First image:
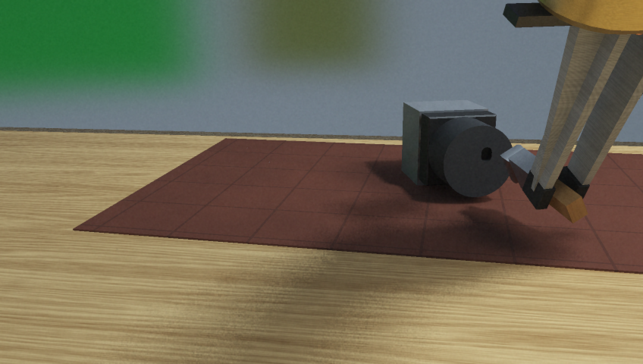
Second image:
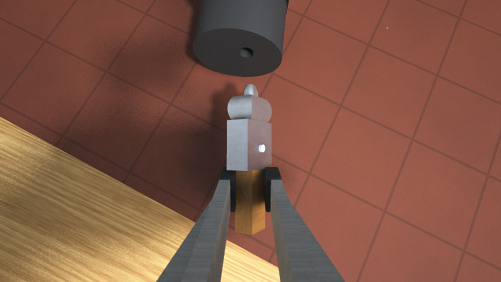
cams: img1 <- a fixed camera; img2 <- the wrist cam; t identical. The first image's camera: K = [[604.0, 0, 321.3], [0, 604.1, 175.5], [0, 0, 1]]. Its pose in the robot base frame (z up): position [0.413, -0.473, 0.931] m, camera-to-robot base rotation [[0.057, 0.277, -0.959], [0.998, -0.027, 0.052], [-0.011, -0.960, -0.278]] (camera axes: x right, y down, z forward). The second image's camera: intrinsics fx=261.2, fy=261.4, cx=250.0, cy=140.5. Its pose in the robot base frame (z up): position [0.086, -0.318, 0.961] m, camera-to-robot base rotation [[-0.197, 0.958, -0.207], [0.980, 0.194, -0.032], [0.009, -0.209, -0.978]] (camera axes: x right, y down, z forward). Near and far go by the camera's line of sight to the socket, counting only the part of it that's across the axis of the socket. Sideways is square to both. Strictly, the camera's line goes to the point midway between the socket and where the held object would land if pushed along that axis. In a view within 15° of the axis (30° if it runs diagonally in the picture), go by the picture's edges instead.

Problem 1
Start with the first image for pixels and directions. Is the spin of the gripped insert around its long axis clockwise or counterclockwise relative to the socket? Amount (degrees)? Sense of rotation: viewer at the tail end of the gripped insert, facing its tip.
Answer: Counterclockwise, 31 degrees

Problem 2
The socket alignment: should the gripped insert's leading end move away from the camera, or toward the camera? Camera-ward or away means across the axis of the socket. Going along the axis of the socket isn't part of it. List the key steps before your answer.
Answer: The first image: tip at (506, 155), socket at (486, 154)
The second image: tip at (250, 85), socket at (246, 52)
Let g be the gap along the axis, d the offset away from the first image's camera, and s the offset downward in the first image
s ≈ -5.9 mm
In the first image it looks 11.5 mm out along the axis: 0.46 g + 0.89 d + 0.01 s = 11.5
In the second image it looks 16.2 mm out along the axis: 0.86 g + 0.22 d + 0.46 s = 16.2
Solving: g = 21.5 mm, d = 1.9 mm
=> Toward

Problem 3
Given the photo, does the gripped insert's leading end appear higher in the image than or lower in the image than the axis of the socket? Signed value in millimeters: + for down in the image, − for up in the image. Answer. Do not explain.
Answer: -5.9

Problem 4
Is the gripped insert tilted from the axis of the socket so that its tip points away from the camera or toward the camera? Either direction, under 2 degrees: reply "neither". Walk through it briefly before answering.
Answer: If it were straight, the gripped insert would be seen about 29° from end-on
It's seen about 40° from end-on
Its tail end leans 40 - 29 = 11° away from the camera, so its tip points toward the camera
=> Toward

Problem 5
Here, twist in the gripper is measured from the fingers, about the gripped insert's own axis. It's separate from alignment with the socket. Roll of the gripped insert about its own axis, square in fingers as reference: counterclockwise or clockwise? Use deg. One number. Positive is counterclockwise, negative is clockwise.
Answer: 31
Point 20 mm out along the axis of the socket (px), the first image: (498, 161)
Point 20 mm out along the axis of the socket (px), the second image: (242, 85)
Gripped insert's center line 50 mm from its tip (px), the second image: (250, 179)
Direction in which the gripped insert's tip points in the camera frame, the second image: [0.00, -1.00, 0.04]
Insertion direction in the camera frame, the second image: [0.11, -0.97, 0.21]
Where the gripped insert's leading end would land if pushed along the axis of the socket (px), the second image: (254, 49)
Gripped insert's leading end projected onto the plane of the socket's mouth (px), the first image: (493, 148)
